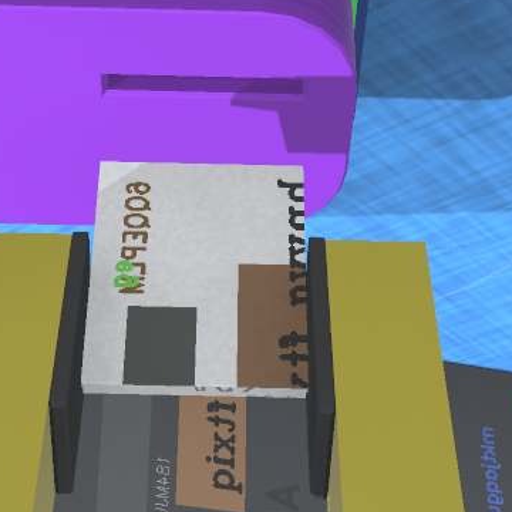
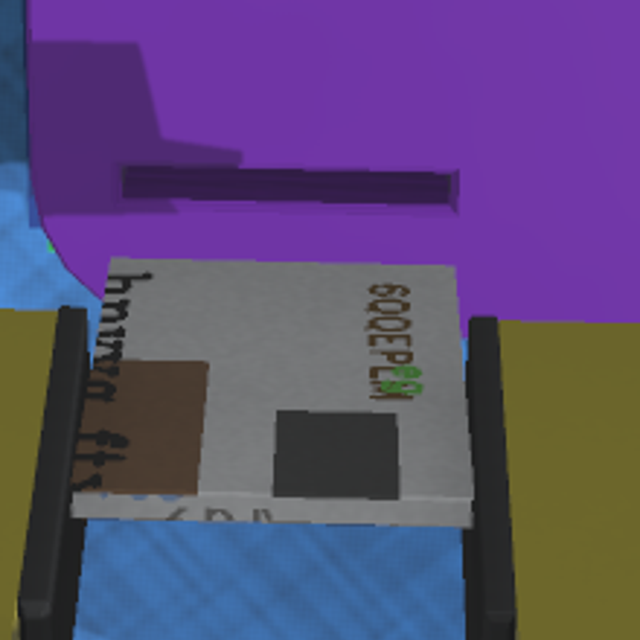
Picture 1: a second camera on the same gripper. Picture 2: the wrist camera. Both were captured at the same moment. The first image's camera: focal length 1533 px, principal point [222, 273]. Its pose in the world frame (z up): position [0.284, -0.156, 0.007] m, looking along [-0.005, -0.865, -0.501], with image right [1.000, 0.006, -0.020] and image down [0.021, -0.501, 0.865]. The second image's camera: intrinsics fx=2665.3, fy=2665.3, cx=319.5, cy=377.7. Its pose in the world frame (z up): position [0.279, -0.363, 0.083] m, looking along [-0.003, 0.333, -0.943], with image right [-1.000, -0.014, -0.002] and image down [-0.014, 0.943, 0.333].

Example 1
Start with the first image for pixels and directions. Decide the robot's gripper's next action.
It's lined up and straight, so push it straight in.
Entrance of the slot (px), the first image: [204, 87]
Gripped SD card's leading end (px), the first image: [201, 168]
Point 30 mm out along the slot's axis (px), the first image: [198, 275]
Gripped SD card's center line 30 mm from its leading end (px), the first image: [195, 375]
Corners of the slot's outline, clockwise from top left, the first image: [105, 77], [303, 82], [302, 98], [106, 93]
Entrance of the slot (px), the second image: [285, 189]
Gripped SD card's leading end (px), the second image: [282, 274]
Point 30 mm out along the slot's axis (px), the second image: [278, 379]
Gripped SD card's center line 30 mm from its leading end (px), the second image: [272, 492]
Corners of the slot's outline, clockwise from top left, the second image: [120, 168], [451, 176], [449, 209], [121, 201]
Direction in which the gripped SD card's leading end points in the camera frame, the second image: [0.01, -0.47, 0.88]
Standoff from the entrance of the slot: 13.9 mm
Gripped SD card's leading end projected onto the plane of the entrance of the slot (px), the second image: [285, 192]
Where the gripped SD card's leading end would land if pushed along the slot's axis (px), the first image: [204, 86]
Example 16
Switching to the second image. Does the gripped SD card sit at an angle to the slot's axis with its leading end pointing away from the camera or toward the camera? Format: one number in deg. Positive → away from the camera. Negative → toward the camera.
0
